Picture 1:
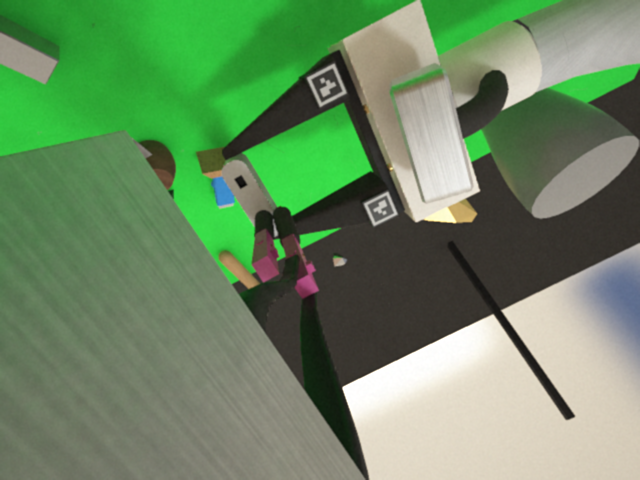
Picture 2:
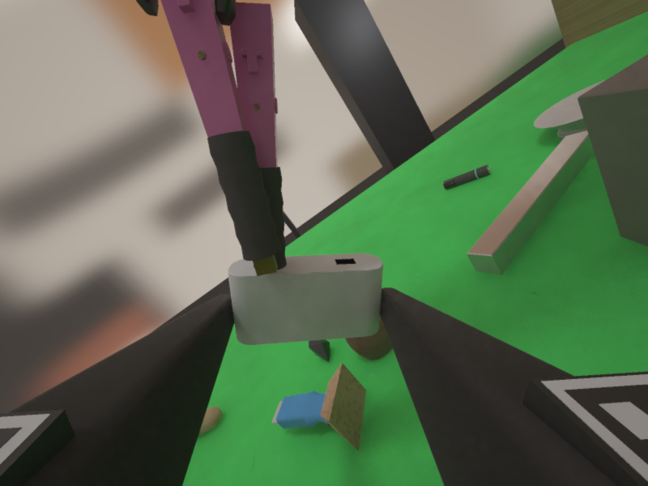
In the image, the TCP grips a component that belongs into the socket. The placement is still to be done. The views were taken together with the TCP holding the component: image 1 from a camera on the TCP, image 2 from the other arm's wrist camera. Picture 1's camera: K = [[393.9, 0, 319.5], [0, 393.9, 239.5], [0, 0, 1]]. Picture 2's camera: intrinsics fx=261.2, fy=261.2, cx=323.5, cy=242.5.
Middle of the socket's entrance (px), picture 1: x=240, y=182
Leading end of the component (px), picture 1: x=280, y=210
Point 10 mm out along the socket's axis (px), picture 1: x=240, y=186
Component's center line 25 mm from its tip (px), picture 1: x=287, y=232
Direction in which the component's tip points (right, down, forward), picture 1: [-0.23, -0.50, 0.84]
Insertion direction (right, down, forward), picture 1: [-0.14, -0.37, 0.92]
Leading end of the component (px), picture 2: x=267, y=271
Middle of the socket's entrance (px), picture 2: x=345, y=261
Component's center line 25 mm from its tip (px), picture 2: x=241, y=180
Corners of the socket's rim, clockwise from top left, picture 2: x=335, y=259, x=353, y=258, x=356, y=263, x=337, y=264
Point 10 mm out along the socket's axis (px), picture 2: x=346, y=231
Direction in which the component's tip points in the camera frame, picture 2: [0.18, 0.93, 0.33]
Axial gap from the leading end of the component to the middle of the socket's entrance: 0.0025 m
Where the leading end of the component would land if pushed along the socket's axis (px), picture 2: x=268, y=279
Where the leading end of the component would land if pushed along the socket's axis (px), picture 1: x=280, y=209
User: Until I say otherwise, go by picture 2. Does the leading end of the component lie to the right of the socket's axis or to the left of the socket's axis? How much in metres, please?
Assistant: 0.0232 m left
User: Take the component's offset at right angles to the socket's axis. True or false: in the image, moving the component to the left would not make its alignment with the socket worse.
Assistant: False
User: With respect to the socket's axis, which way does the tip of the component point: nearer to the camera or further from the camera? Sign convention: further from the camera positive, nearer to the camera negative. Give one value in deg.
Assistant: +1
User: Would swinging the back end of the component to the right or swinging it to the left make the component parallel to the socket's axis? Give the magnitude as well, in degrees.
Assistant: 10° right
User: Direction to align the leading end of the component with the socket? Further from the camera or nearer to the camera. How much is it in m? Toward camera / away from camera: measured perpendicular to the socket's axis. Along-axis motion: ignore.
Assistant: 0.0117 m further
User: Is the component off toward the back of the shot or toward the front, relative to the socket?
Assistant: Toward the front
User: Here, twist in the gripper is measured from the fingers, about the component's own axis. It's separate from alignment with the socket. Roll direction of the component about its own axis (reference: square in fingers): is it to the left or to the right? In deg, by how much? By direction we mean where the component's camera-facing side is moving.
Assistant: 0°
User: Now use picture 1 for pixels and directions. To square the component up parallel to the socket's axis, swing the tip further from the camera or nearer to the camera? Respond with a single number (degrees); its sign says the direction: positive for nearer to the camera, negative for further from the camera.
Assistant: -9
